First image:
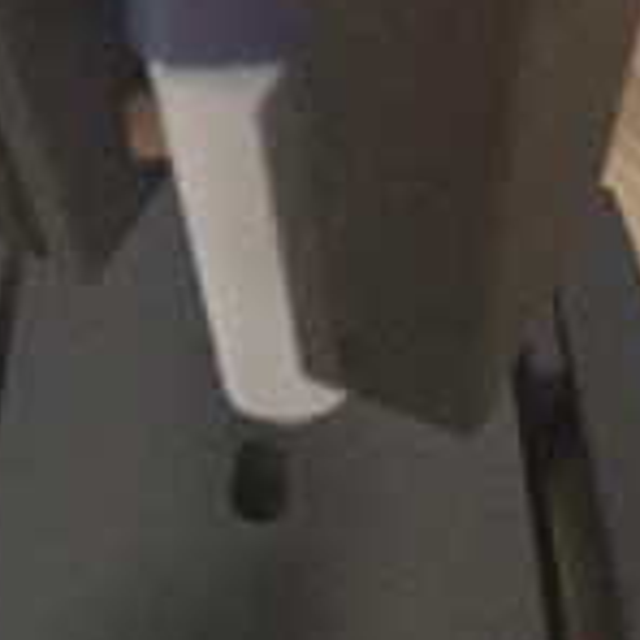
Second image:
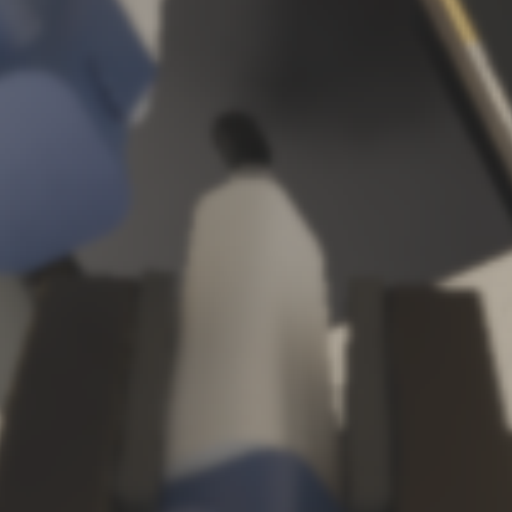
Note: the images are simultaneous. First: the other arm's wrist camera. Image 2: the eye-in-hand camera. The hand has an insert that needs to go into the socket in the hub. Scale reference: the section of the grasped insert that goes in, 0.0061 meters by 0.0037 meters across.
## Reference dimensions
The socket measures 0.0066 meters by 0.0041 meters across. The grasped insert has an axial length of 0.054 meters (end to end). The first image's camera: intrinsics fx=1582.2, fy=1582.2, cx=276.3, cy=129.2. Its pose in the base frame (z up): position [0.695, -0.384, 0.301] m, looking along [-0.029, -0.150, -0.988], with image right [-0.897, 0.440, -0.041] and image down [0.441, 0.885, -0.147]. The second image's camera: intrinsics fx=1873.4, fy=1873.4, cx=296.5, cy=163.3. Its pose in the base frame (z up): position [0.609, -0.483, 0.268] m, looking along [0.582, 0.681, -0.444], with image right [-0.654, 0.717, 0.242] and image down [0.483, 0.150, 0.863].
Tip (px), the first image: (290, 384)
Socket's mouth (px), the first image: (260, 480)
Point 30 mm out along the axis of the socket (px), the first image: (256, 144)
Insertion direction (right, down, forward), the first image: [0.00, 0.74, 0.67]
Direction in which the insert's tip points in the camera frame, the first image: [0.06, 0.63, 0.77]
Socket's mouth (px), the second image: (241, 145)
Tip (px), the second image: (259, 194)
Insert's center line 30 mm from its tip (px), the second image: (255, 461)
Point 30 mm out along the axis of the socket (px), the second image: (226, 330)
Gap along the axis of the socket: 1.03 cm
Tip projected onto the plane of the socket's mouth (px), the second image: (262, 138)
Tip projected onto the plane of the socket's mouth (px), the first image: (289, 483)
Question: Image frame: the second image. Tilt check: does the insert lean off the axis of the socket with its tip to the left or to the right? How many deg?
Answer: Left, 2°
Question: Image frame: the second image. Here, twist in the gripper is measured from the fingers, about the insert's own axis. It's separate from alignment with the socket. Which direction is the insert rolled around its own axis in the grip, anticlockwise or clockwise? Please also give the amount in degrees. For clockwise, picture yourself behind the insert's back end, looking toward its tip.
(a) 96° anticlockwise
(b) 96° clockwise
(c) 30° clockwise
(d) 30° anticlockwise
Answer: d
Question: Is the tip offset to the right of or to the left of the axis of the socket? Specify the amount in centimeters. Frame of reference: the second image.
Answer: Right, 0.18 cm
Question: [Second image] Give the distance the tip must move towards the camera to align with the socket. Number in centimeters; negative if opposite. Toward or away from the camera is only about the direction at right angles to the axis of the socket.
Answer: -0.08
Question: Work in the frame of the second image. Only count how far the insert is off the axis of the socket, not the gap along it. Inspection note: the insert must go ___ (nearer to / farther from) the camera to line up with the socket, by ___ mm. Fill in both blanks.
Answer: Farther from, 0.8 mm
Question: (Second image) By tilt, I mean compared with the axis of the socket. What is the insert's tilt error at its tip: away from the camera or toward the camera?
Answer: The tip is off by 9° toward the camera.
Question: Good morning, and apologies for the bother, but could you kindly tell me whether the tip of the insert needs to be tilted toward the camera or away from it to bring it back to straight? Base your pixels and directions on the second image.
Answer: Away
